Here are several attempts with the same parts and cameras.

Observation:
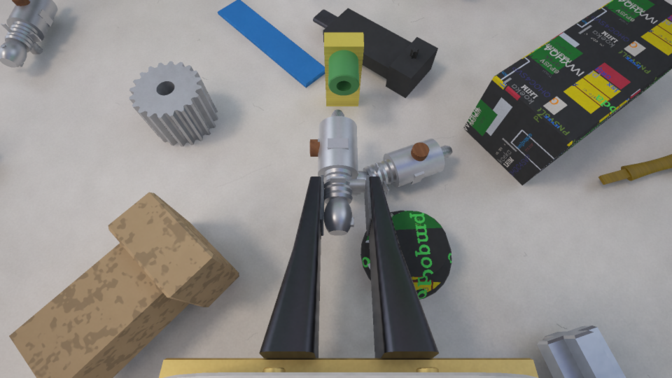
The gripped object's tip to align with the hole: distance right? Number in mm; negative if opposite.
+3
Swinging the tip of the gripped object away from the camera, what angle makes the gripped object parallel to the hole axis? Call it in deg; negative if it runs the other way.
0
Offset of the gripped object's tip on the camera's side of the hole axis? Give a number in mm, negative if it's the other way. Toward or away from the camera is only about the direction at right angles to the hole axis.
-5
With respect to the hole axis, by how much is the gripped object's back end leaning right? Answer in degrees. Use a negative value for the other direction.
0
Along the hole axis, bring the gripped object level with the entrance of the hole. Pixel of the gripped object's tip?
(337, 94)
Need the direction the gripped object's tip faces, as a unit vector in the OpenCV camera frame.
[0.00, -0.91, 0.41]

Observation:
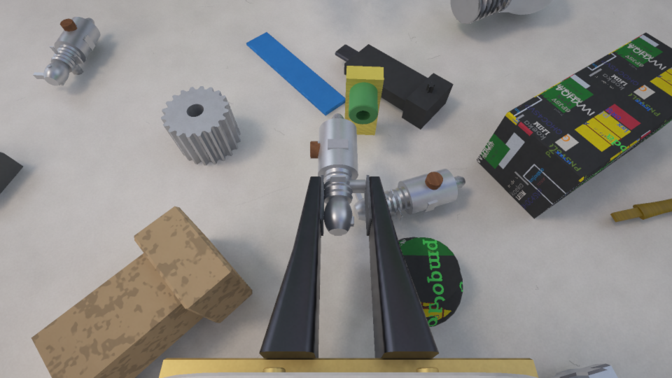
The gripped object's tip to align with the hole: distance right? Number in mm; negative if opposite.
+11
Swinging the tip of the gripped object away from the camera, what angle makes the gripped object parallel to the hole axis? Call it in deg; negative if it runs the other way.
0
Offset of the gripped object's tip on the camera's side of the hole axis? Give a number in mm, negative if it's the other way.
+4
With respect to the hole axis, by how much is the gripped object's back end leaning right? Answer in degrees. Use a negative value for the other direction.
+3
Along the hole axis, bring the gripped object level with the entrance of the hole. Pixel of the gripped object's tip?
(338, 109)
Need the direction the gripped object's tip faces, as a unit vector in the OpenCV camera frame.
[0.00, -0.88, 0.47]

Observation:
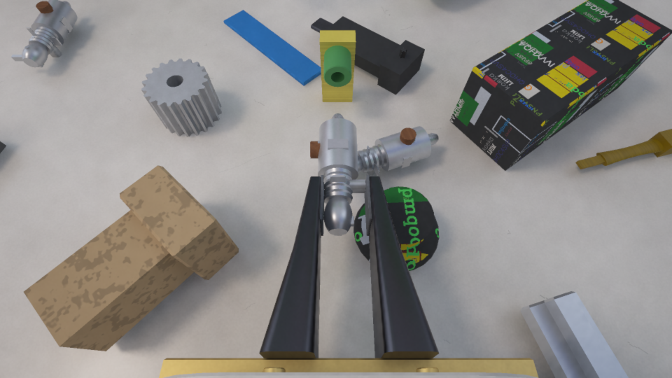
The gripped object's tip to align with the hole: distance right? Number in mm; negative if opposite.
0
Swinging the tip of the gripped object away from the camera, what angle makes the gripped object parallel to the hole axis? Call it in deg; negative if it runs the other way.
0
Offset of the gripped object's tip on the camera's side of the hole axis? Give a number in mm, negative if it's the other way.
0
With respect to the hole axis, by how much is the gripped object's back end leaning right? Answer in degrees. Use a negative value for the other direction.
0
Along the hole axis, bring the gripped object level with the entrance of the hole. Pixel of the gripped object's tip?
(337, 77)
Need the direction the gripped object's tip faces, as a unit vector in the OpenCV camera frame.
[0.00, -0.88, 0.47]

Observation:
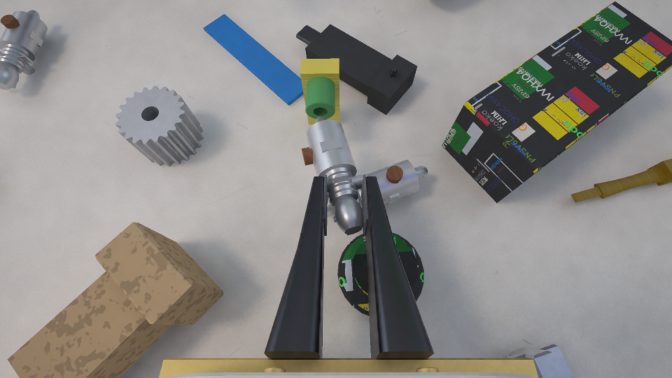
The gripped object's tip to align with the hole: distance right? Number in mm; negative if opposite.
0
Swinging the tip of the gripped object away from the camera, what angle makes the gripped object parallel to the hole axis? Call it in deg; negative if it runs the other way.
-8
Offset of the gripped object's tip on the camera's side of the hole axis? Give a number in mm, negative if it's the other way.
0
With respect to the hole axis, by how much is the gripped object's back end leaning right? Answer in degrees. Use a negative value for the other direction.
+14
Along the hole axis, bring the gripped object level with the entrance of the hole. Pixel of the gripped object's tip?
(320, 111)
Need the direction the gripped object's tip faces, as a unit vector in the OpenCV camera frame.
[-0.24, -0.85, 0.47]

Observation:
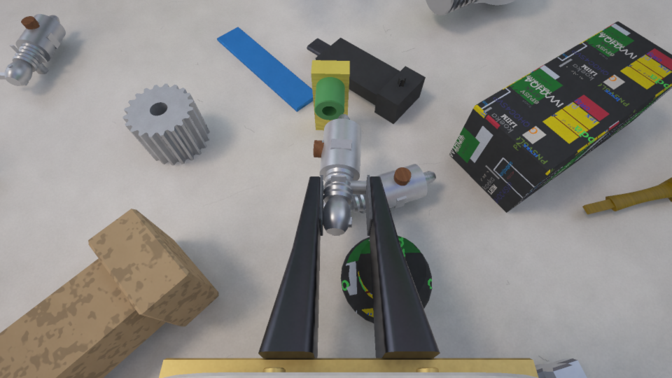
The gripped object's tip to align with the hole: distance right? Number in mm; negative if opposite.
-6
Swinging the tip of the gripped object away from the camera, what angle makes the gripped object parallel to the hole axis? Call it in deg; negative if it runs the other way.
-1
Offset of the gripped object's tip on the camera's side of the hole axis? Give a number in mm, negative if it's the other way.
0
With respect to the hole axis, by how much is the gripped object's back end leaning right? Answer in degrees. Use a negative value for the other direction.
-2
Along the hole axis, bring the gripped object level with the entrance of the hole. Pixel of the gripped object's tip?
(344, 112)
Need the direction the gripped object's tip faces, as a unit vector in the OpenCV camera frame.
[0.07, -0.87, 0.48]

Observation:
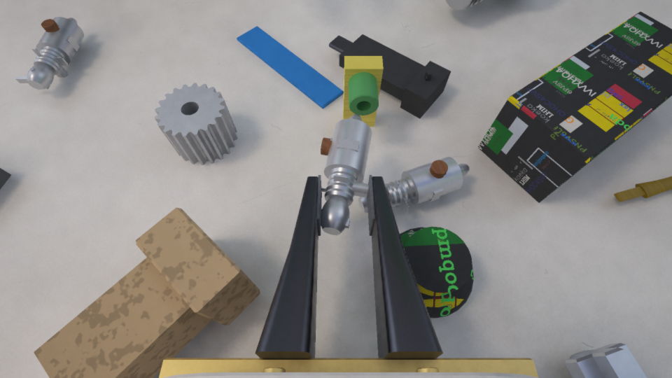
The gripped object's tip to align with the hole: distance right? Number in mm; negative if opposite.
+3
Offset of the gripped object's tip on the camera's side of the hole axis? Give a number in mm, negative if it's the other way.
0
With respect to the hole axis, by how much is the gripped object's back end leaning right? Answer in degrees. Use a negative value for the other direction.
-11
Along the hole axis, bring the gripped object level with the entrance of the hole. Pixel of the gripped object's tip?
(356, 107)
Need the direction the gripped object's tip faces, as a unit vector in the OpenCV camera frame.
[0.19, -0.87, 0.46]

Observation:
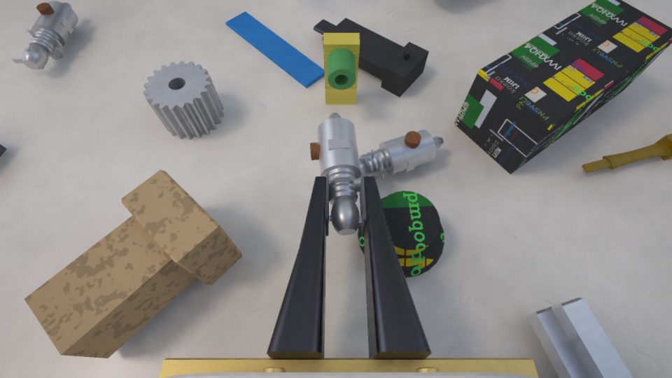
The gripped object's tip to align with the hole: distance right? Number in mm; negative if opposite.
+3
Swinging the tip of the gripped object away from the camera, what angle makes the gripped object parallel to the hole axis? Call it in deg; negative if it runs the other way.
+1
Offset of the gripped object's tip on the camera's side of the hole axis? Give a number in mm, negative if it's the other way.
0
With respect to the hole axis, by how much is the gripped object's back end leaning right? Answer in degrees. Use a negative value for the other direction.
+5
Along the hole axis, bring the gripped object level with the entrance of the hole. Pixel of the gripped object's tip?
(334, 79)
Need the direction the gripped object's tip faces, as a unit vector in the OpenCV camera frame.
[-0.09, -0.89, 0.46]

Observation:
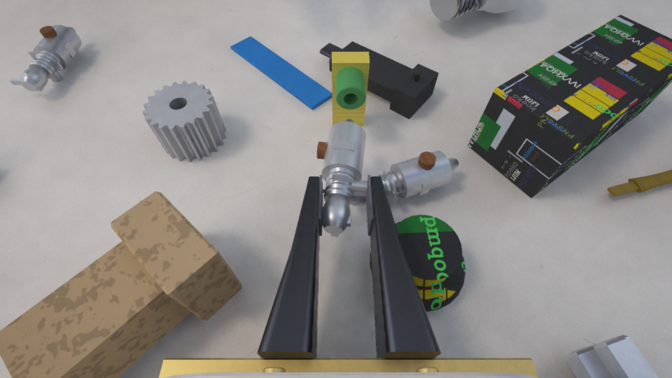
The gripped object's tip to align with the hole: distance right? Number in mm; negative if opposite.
+1
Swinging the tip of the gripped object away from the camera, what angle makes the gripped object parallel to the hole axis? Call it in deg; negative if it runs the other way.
0
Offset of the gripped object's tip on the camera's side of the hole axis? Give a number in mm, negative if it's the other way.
-6
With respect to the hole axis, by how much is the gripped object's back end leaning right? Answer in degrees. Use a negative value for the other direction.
-7
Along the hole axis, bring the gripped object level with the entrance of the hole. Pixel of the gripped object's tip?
(349, 108)
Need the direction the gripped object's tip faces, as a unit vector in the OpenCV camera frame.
[0.13, -0.83, 0.55]
